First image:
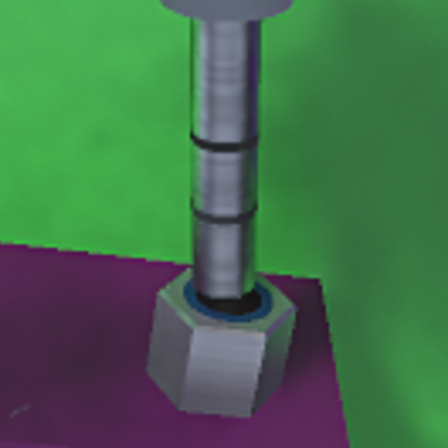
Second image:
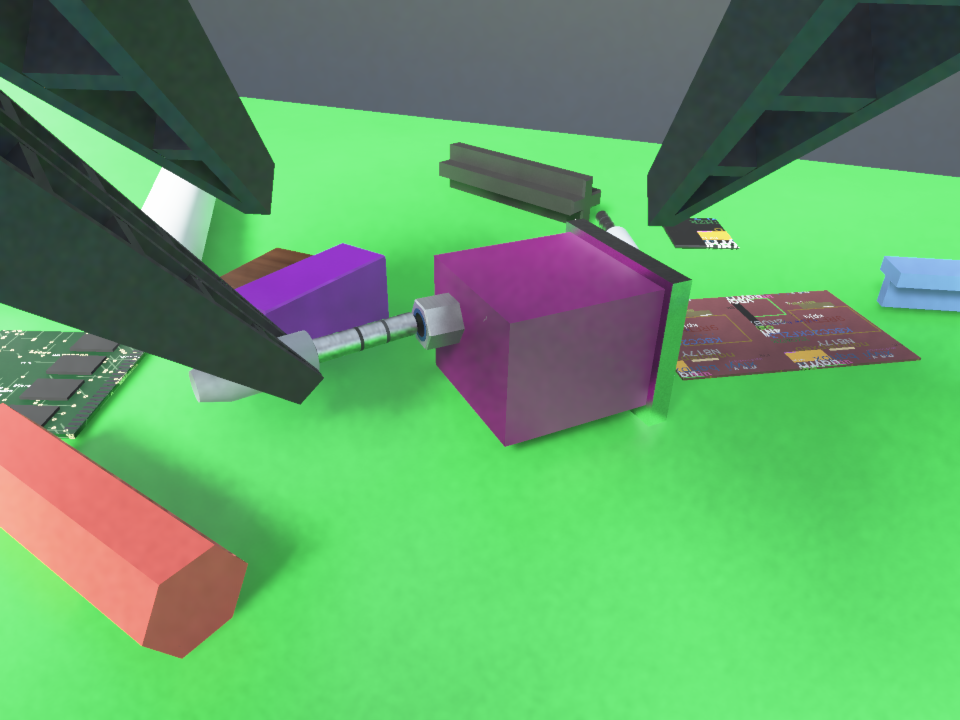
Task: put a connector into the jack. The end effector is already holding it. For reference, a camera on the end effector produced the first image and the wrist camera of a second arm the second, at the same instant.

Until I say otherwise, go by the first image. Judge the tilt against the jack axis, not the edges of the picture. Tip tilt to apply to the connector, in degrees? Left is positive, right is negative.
+8°

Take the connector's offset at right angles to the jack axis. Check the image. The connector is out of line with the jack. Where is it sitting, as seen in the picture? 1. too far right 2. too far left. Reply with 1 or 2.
2

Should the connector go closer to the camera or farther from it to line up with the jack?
Farther
